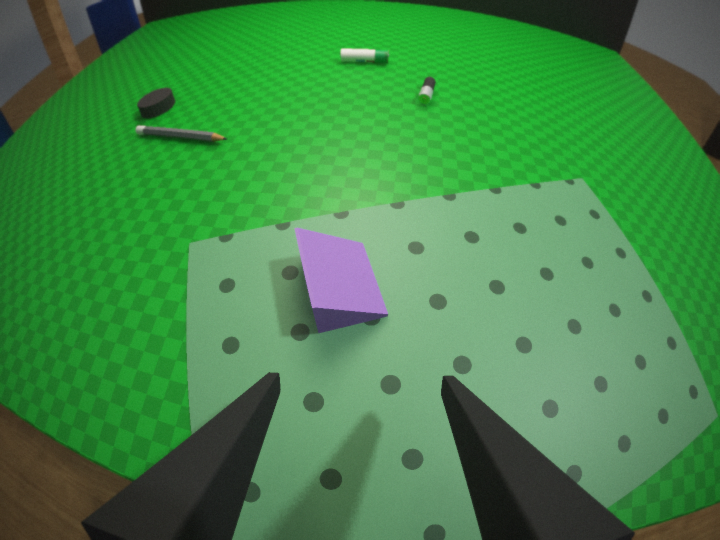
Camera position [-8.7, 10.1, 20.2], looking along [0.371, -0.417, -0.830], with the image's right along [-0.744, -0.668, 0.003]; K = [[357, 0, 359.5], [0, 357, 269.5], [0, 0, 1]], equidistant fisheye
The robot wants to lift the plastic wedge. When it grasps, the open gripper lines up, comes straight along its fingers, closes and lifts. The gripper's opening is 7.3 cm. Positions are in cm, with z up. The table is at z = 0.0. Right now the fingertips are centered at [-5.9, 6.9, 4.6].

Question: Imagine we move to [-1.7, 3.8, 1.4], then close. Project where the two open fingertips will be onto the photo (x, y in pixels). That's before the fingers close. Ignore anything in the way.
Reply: [281, 313] and [404, 315]

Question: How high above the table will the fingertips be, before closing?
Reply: 1.4 cm

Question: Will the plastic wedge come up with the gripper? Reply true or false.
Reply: false
